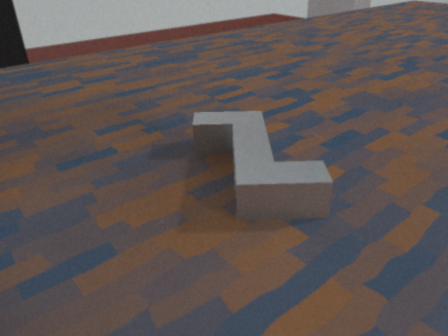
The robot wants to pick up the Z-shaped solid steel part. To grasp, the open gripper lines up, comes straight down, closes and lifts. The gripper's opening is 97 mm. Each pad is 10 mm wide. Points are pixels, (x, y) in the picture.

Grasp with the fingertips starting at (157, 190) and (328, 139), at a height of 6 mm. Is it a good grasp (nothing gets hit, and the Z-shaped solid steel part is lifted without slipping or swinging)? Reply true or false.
true
